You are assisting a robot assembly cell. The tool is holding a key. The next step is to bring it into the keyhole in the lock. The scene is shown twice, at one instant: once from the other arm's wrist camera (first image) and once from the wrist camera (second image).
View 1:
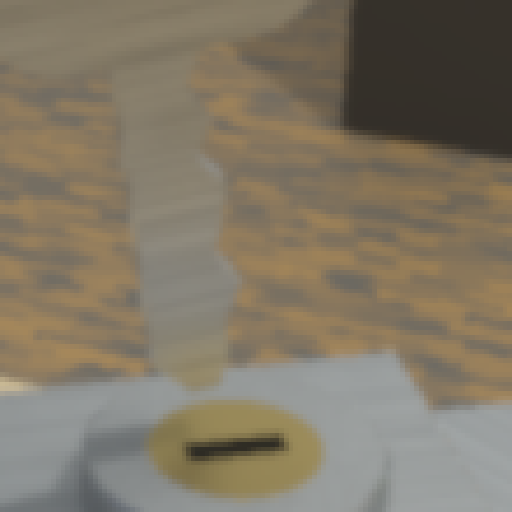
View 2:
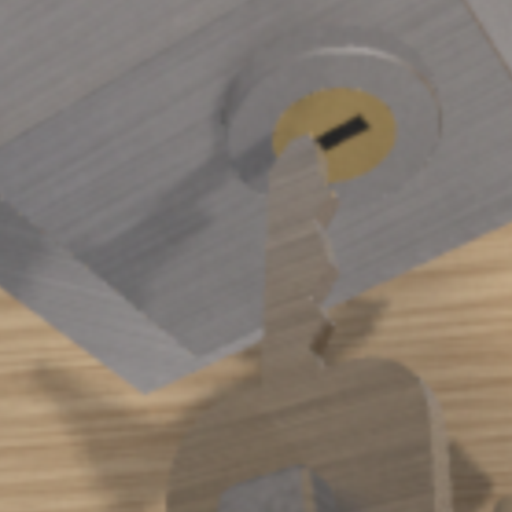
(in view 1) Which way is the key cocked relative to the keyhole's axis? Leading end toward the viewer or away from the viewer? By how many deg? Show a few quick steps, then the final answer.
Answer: If it were straight, the key would be seen about 58° from end-on
It's seen about 54° from end-on
Its tail end leans 58 - 54 = 4° toward the viewer, so its leading end points away from the viewer
=> 4° away
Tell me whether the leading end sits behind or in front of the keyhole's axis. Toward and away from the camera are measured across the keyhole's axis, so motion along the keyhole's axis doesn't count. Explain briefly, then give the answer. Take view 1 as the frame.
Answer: View 1: leading end at [202, 381], keyhole at [235, 448]
View 2: leading end at [305, 142], keyhole at [334, 136]
Let g be the gap along the axis, d the offset away from view 1's camera, and s the offset to the right in view 1
s ≈ -2.7 mm
In view 1 it looks 4.9 mm out along the axis: 0.83 g + 0.56 d = 4.9
In view 2 it looks 0.0 mm out along the axis: 0.67 g - 0.74 d - 0.08 s = 0.0
Solving: g = 3.5 mm, d = 3.5 mm
=> behind
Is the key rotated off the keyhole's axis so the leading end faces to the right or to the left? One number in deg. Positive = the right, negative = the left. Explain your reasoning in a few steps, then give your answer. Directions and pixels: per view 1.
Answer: Leading end at [202, 381]
30 mm back along its center line: [159, 34]
If it were straight, that would be at [219, 19]
The difference has a component of 59.0 px to the left
At about 14.37 px/mm, that's 59.0 / 14.37 = 4.1 mm
Its tail end leans asin(4.1 / 30) = 8° that way, so its leading end points to the right
=> 8
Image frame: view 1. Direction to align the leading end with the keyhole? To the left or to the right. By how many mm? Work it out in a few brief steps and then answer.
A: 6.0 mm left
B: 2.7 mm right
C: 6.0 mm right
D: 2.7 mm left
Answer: Leading end at [202, 381], keyhole at [235, 448]
Gap along the axis ≈ 3.6 mm
Pushed straight in, it lands at [200, 420]
Its miss has a component of 35.9 px to the left
Scale that way ≈ 13.17 px/mm
Offset = 35.9 / 13.17 = 2.7 mm
=> B
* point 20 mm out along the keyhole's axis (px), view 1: [248, 215]
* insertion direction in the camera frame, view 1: [-0.02, 0.86, 0.50]
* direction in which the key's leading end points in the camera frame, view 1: [0.13, 0.82, 0.55]
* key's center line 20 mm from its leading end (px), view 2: [303, 301]
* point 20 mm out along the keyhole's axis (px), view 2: [359, 274]
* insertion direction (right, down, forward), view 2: [-0.10, -0.73, 0.67]
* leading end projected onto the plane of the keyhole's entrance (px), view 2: [301, 120]
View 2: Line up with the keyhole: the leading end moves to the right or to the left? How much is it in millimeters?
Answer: 3.1 mm right
